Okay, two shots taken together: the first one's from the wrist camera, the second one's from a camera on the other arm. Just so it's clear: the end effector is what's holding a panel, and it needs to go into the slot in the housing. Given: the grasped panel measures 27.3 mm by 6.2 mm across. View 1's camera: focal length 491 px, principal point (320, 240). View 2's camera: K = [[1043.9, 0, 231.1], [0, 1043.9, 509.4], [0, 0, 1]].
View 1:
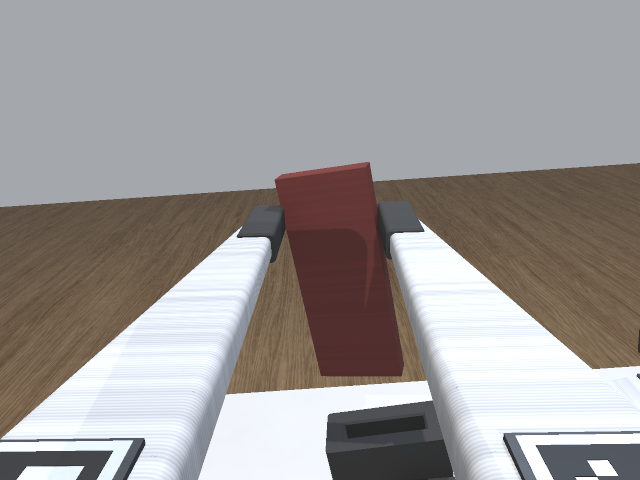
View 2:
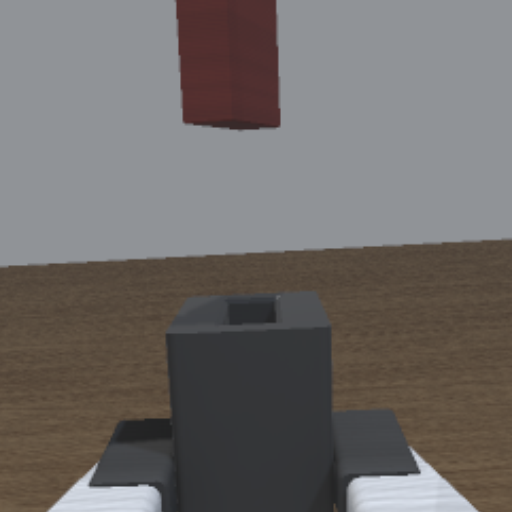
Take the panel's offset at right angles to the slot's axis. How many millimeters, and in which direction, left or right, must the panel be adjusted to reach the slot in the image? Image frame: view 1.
3.7 mm, right
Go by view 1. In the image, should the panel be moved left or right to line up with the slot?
Right
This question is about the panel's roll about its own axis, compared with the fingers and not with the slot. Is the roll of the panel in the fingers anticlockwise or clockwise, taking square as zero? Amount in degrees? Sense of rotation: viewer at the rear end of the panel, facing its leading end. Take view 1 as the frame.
clockwise, 15 deg
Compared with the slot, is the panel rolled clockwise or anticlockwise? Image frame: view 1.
clockwise
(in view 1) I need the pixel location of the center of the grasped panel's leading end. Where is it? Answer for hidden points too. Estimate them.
(362, 371)
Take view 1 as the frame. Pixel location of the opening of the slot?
(384, 425)
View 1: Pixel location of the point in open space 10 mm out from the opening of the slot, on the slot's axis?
(379, 401)
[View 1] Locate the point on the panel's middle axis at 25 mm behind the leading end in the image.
(348, 304)
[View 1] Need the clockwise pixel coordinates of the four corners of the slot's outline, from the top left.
(344, 423), (423, 413), (425, 427), (344, 437)
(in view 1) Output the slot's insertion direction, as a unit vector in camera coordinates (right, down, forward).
[0.20, 0.93, 0.32]
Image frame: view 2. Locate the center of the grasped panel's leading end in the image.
(235, 126)
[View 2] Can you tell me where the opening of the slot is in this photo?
(250, 309)
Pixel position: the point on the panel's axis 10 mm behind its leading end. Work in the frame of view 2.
(232, 44)
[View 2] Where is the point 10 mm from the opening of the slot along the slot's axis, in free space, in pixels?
(246, 234)
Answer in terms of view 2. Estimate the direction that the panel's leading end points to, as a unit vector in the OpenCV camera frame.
[0.05, 0.95, 0.30]
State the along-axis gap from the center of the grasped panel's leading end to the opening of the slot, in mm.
23.8 mm
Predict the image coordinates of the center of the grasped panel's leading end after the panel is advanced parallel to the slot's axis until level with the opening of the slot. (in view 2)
(244, 306)
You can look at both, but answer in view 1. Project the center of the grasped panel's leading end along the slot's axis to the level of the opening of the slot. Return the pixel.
(373, 428)
